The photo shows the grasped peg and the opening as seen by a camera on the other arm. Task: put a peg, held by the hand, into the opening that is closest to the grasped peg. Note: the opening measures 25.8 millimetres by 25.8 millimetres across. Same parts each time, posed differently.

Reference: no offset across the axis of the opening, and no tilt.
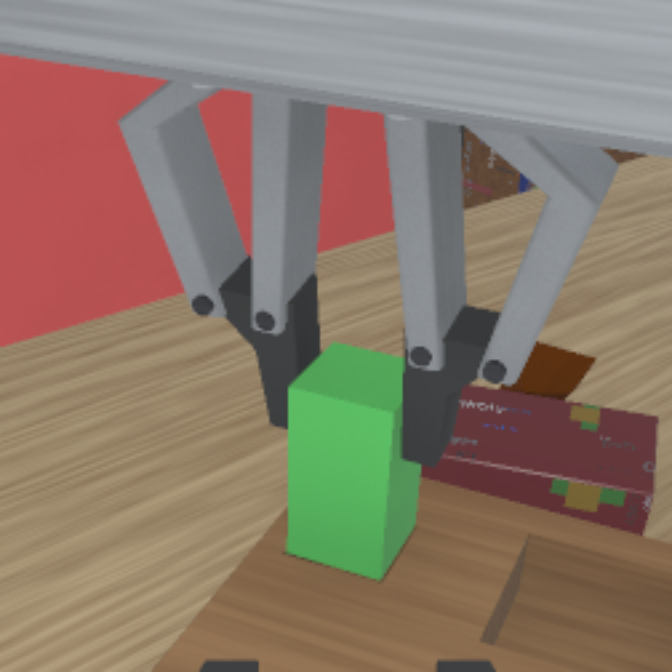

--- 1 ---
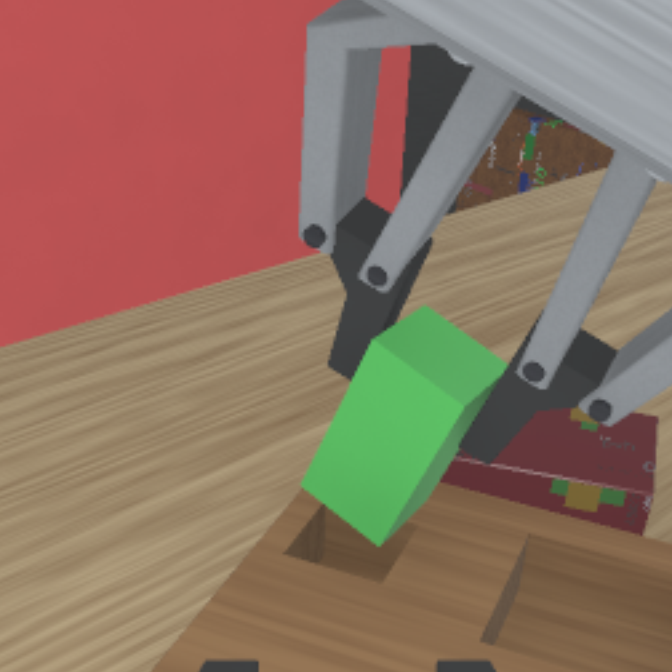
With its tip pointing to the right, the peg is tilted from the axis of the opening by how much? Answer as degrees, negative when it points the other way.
-19.4
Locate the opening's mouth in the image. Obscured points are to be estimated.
x=352, y=539
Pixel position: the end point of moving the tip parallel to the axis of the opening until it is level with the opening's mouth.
x=362, y=525

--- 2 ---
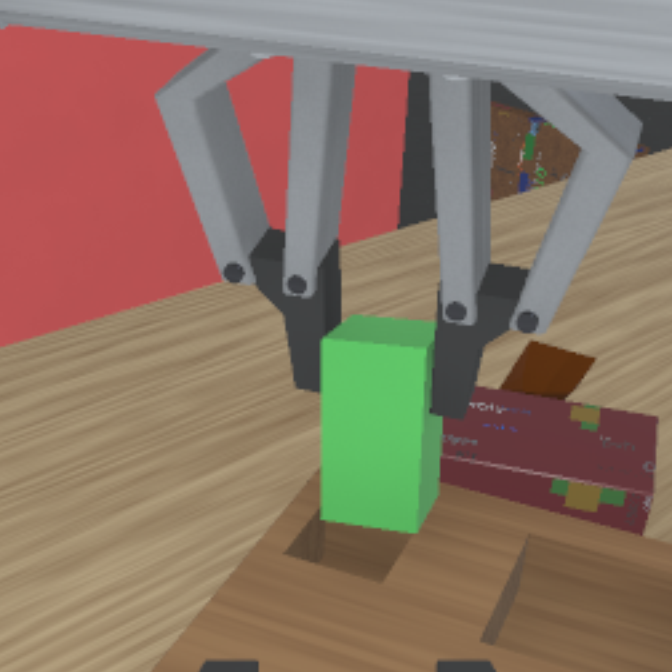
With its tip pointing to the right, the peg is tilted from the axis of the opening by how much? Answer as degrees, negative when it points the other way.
2.0
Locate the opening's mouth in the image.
x=352, y=539
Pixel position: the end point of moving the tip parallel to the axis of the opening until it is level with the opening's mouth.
x=380, y=517

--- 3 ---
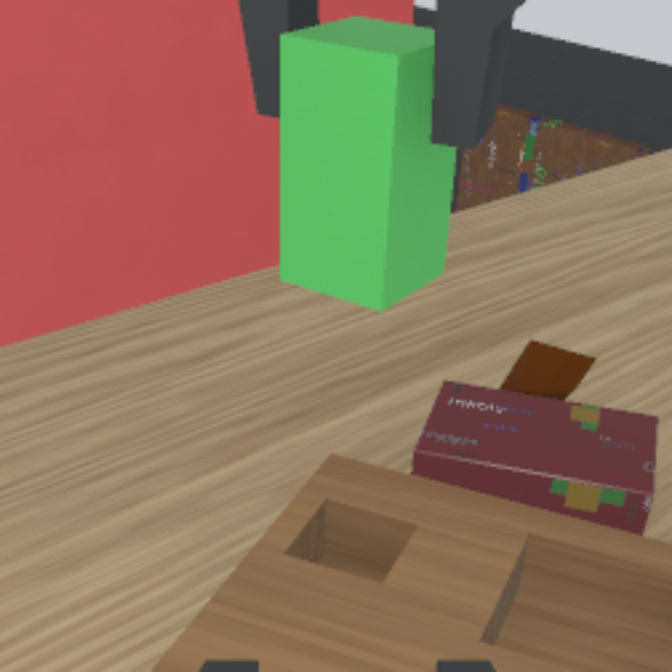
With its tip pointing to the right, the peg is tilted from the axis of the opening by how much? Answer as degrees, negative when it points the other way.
0.1
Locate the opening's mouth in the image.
x=352, y=539
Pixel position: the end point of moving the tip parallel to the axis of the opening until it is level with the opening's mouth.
x=348, y=544

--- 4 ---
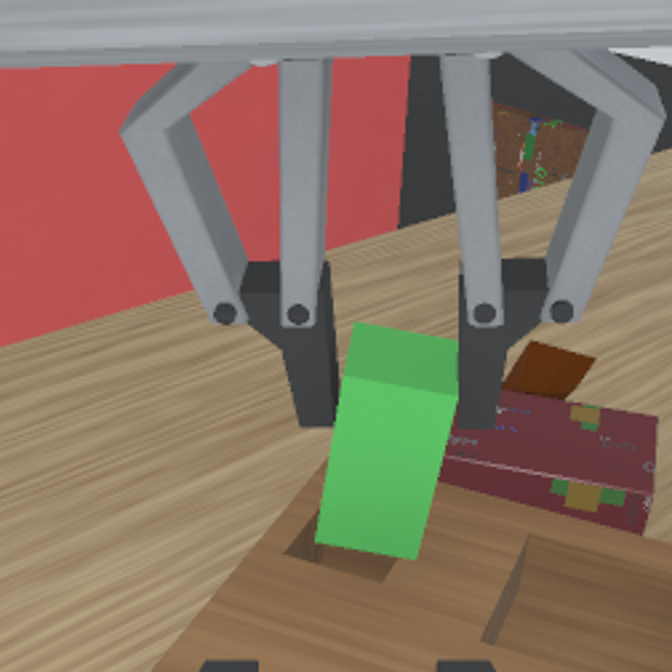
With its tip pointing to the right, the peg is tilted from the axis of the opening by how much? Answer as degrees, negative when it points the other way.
-6.3
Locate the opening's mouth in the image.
x=352, y=539
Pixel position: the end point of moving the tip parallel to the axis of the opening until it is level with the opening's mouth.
x=368, y=540

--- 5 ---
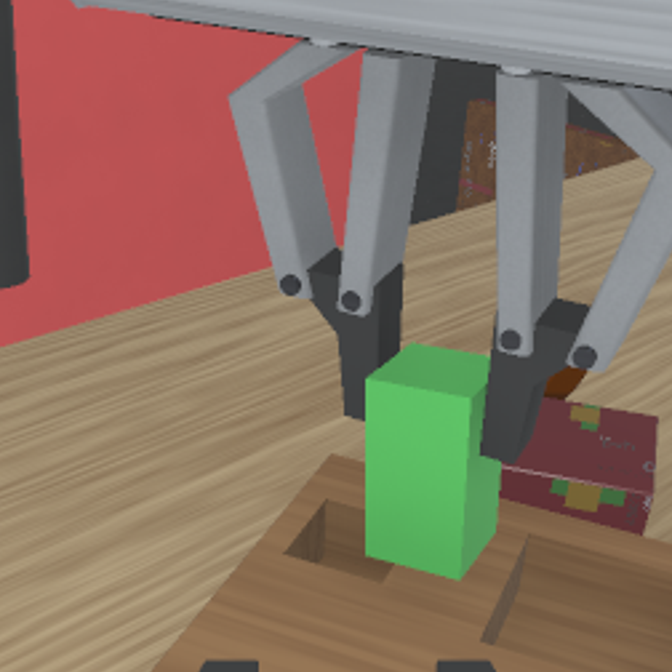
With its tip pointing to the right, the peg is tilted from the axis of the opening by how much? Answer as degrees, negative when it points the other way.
3.3
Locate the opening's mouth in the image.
x=352, y=539
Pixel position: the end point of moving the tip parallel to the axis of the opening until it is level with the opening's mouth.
x=431, y=550

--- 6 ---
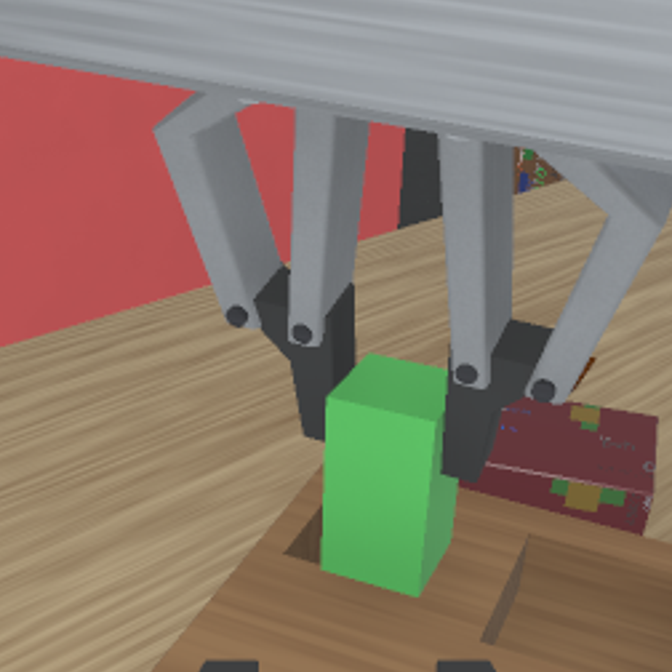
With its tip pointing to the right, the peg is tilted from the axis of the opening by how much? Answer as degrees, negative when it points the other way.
0.3
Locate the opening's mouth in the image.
x=352, y=539
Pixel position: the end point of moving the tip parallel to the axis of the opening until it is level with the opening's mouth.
x=387, y=560

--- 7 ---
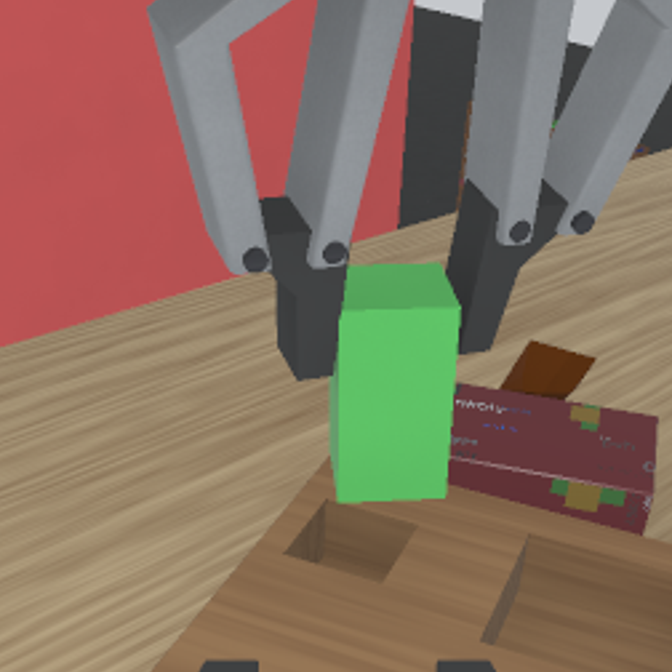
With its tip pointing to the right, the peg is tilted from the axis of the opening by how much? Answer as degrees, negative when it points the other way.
1.9
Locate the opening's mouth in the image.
x=352, y=539
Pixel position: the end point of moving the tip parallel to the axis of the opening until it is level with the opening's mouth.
x=379, y=546
